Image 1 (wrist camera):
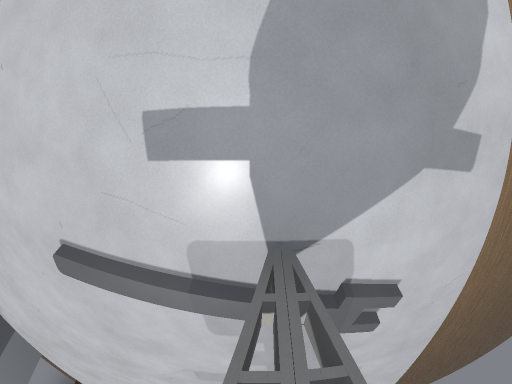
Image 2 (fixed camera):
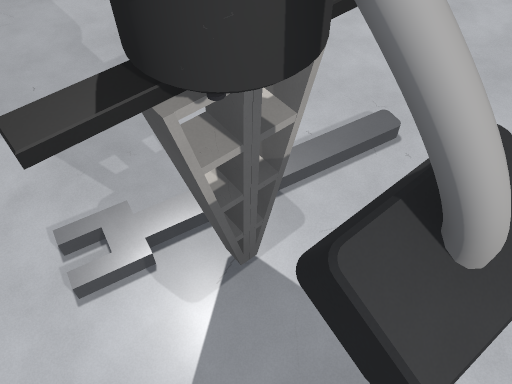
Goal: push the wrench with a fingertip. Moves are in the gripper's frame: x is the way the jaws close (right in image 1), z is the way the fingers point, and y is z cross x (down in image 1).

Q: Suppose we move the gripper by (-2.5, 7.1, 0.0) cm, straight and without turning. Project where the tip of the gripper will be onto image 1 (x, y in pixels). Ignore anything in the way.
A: (230, 337)

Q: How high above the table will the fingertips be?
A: 0.6 cm

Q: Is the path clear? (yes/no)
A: no

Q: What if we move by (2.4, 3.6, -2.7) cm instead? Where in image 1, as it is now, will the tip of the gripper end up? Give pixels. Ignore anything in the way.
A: (327, 349)
